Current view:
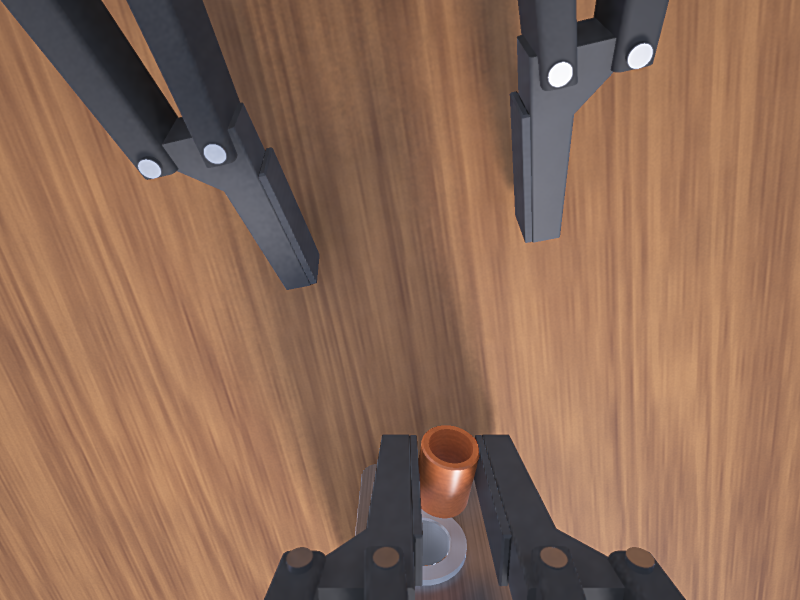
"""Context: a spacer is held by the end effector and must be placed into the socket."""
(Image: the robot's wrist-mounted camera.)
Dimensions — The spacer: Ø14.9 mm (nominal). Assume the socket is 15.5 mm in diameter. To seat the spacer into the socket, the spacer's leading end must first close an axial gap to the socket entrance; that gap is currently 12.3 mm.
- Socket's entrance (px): (421, 540)
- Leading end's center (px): (440, 493)
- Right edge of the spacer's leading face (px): (467, 498)
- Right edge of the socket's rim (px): (449, 543)
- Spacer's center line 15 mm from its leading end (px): (448, 455)
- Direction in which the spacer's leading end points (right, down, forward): [-0.10, 0.86, 0.50]
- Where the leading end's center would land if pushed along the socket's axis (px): (438, 529)

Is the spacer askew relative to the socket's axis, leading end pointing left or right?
Left

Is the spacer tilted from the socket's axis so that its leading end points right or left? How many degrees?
Left, 5.4°

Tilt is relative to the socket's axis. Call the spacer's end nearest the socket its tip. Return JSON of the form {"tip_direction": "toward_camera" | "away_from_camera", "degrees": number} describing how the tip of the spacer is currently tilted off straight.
{"tip_direction": "away_from_camera", "degrees": 10.0}

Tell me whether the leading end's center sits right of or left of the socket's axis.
Right

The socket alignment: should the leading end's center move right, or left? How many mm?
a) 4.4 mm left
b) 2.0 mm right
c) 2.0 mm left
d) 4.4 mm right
a

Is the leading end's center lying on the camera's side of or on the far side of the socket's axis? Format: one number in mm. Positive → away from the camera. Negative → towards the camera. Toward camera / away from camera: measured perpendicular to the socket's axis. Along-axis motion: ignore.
4.4

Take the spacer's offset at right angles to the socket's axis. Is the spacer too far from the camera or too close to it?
Too far from the camera, by 4.4 mm.
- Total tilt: 11.3°
